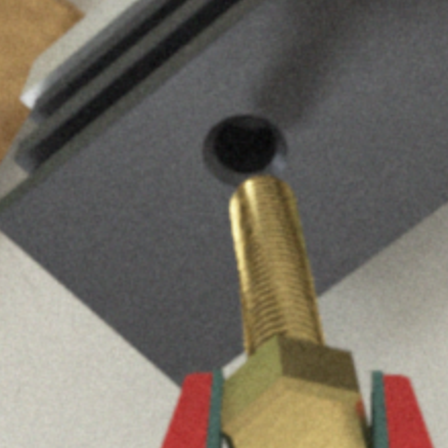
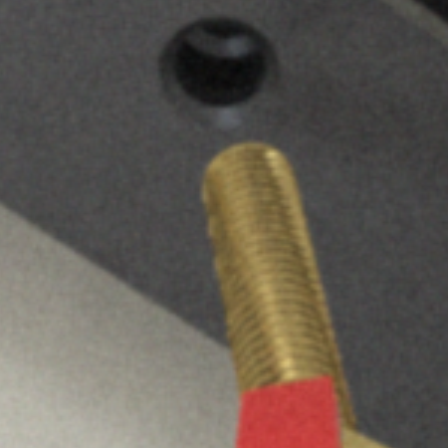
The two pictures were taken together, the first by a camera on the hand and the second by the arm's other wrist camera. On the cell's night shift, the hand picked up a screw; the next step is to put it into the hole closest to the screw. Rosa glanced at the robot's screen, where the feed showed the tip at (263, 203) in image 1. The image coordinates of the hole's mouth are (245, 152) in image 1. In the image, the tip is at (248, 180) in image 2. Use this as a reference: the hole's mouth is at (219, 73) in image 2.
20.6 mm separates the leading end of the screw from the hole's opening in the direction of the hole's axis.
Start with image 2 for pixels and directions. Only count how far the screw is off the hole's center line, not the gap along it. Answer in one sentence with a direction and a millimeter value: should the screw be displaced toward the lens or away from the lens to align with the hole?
It should be displaced 2.5 mm toward the lens.

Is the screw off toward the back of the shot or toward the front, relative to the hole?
Toward the back

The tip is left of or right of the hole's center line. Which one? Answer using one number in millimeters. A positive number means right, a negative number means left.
+4.4

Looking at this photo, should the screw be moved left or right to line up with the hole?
It should be moved left.

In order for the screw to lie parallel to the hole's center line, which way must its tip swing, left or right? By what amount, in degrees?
Right, 9 deg

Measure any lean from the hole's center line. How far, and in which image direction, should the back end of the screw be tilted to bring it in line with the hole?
9° to the left

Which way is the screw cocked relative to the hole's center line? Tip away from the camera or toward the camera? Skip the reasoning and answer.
Toward
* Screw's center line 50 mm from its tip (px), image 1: (292, 393)
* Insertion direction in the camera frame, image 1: [0.01, -0.36, 0.93]
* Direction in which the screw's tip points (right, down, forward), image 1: [-0.09, -0.23, 0.97]
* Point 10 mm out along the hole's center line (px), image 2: (214, 111)
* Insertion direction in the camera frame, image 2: [0.01, -0.40, 0.91]
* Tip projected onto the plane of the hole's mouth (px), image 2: (255, 96)
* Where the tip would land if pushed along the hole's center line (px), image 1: (267, 133)
